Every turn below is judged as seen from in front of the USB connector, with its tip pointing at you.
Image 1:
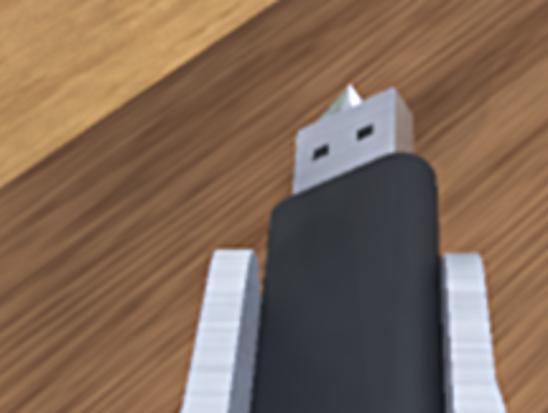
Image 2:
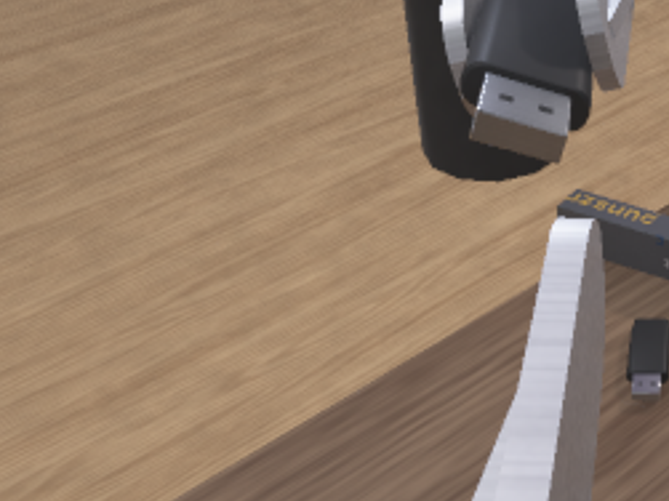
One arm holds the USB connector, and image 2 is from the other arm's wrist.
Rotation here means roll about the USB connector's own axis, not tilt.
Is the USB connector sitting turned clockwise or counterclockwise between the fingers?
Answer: clockwise
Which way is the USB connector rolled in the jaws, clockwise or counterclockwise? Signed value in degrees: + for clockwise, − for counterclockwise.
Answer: 31
